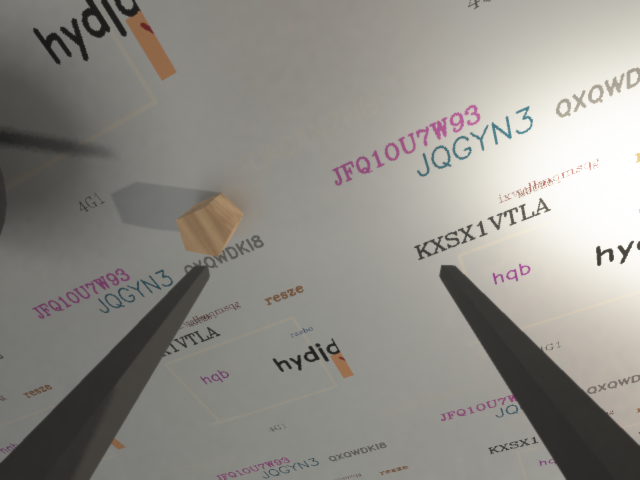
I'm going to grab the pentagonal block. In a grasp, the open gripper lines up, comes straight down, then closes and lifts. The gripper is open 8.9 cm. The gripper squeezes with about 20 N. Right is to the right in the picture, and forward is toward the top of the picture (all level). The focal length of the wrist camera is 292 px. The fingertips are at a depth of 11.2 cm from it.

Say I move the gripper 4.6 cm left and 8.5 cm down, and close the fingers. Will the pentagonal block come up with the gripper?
No.
